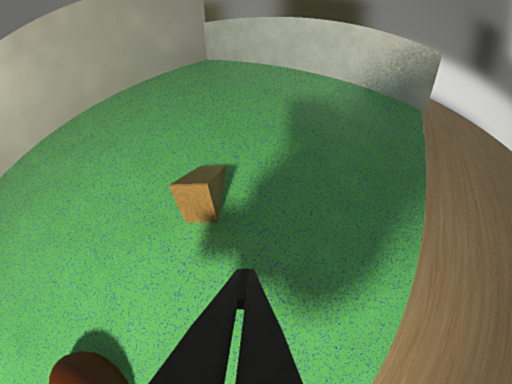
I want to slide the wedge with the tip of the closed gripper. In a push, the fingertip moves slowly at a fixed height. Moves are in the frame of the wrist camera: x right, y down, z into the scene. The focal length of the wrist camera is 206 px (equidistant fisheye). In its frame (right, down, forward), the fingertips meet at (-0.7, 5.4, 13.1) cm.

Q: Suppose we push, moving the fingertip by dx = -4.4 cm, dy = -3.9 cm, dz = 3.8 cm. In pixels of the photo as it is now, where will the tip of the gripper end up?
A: (195, 209)

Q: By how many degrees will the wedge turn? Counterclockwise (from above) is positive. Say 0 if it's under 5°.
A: -9

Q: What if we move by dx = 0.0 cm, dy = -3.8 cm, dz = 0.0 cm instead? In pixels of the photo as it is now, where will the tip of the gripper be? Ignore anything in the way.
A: (245, 218)
